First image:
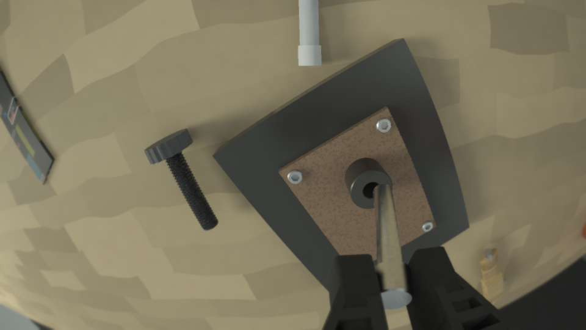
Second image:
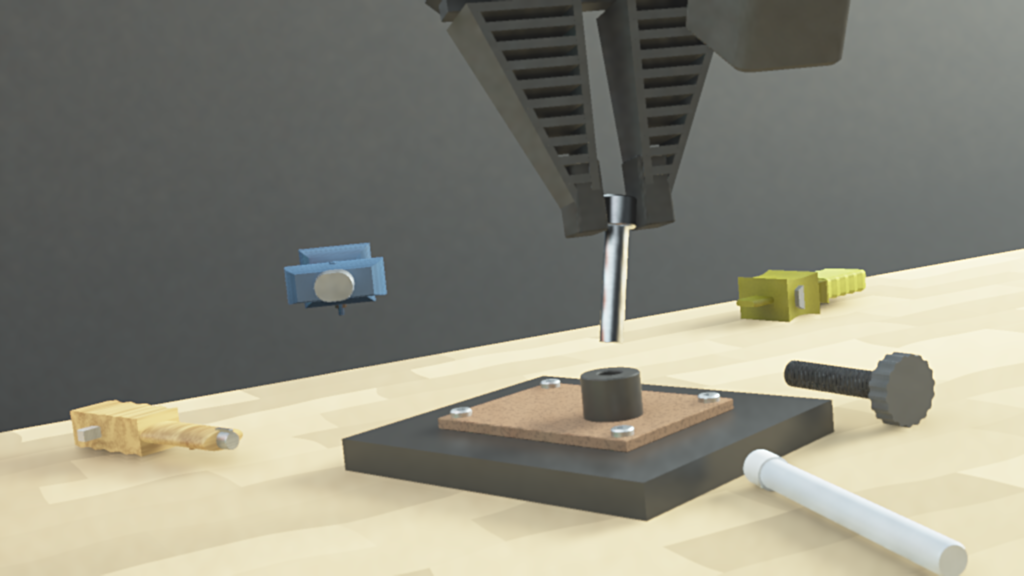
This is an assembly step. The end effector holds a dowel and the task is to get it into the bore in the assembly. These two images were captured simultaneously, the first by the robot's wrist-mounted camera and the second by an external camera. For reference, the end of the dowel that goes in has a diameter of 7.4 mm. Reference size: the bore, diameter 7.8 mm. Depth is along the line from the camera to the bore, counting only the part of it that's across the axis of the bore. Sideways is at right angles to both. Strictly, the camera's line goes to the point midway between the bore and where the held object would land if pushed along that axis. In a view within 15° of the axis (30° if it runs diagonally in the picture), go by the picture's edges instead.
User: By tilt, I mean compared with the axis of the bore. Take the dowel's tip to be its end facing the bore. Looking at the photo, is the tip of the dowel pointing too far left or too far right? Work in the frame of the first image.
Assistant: It's pointing too far right.

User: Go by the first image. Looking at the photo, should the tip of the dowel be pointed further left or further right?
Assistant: It should be pointed further left.

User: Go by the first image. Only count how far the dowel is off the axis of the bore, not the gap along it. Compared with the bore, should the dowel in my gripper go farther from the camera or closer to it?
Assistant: It should go farther from the camera.

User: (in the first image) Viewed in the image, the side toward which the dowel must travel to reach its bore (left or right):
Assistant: Left

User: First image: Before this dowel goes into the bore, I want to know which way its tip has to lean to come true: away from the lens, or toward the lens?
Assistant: Away from the lens
